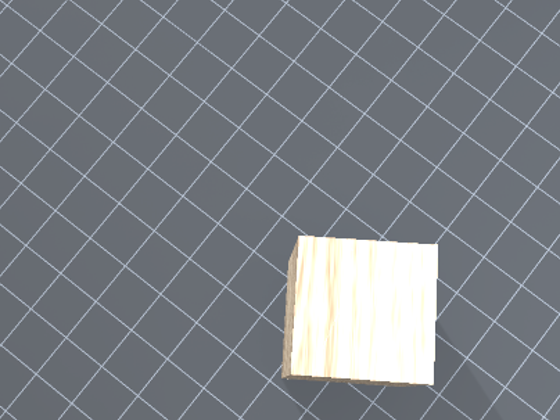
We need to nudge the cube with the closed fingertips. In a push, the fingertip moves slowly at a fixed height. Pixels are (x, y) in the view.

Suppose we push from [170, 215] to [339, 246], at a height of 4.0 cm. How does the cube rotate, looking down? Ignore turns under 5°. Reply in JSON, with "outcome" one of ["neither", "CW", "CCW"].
{"outcome": "CW"}
